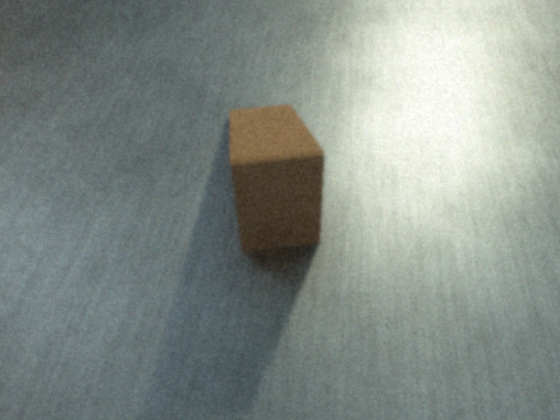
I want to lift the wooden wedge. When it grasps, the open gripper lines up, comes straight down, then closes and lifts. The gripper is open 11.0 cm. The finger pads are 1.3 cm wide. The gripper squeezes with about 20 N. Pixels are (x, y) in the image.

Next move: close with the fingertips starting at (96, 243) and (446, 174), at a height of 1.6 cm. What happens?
It's held firmly, and lifts cleanly.
